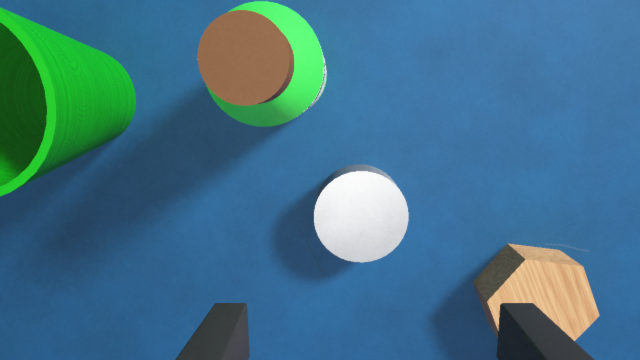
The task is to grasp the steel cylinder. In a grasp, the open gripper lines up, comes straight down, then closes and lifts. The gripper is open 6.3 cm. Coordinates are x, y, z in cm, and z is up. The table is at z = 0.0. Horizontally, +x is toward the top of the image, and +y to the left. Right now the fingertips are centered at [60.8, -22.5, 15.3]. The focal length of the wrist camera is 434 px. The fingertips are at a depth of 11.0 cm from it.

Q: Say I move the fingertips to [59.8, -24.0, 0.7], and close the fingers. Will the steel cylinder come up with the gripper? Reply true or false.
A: false

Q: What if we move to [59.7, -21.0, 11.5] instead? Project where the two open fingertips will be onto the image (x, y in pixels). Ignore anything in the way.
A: [228, 301] and [411, 301]

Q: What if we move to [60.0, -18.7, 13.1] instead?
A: [143, 316] and [346, 317]

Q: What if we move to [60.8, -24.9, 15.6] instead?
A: [344, 338] and [604, 339]
